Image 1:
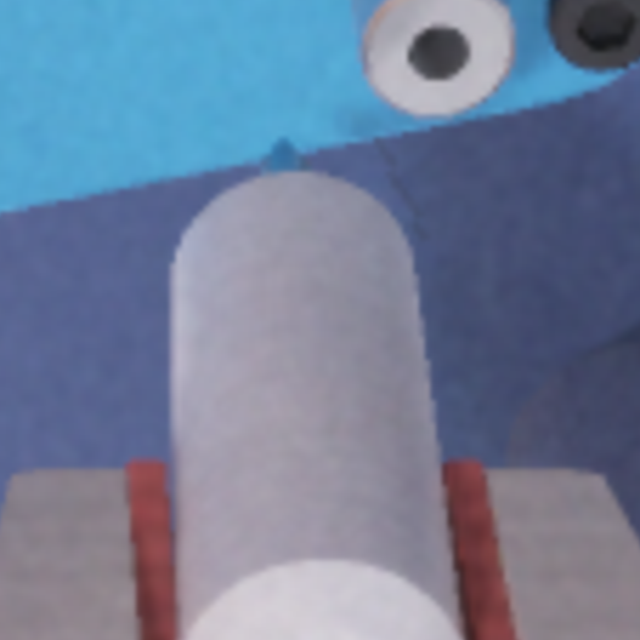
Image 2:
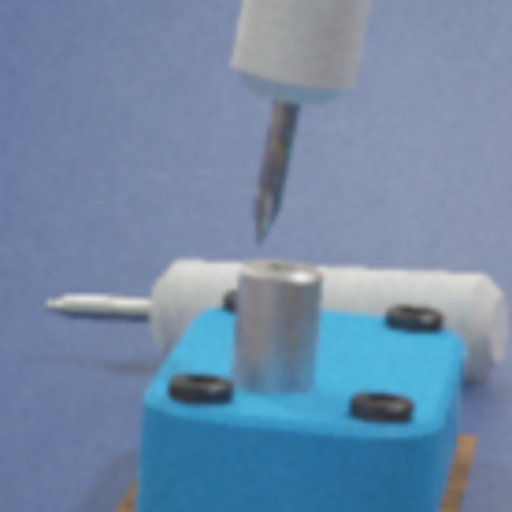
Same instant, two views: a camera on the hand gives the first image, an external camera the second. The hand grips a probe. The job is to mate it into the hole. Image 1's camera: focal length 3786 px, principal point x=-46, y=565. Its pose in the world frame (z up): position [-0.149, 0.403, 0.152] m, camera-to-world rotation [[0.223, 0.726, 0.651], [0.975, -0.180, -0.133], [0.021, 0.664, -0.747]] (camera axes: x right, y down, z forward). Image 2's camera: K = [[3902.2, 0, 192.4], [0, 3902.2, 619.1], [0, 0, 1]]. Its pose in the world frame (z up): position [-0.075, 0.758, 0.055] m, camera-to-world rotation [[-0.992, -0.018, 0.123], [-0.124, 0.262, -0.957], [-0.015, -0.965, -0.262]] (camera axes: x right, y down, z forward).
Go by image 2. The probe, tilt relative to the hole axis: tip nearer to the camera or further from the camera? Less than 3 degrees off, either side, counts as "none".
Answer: none
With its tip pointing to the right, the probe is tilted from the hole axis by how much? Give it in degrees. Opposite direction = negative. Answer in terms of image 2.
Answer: -6
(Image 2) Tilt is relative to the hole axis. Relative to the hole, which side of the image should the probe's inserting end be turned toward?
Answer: Right
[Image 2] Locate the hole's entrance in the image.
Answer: x=281, y=267
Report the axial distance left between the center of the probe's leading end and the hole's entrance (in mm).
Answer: 0.2
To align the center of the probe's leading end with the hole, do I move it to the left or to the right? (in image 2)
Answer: right
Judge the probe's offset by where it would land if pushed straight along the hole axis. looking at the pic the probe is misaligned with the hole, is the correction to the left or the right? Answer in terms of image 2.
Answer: to the right
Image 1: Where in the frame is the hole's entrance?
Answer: x=439, y=53
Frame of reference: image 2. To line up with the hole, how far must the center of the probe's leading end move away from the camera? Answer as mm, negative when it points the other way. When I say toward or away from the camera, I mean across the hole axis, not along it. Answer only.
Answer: -8.8
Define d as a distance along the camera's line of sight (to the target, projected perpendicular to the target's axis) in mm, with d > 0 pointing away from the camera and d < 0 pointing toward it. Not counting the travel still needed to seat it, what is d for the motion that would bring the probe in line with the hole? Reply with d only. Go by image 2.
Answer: -8.8
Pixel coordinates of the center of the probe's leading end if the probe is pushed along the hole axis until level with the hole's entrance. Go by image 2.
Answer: x=259, y=248
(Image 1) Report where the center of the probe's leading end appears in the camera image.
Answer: x=282, y=139
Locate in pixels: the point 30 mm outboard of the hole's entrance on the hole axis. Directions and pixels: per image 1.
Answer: x=509, y=386
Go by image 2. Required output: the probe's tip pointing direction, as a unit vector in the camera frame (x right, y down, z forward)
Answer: [-0.18, 0.95, 0.26]
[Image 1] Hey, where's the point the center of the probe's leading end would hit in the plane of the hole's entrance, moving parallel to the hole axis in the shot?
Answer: x=282, y=138
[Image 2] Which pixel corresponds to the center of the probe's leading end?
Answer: x=259, y=246
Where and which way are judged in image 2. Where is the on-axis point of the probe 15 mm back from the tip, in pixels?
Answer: x=289, y=89
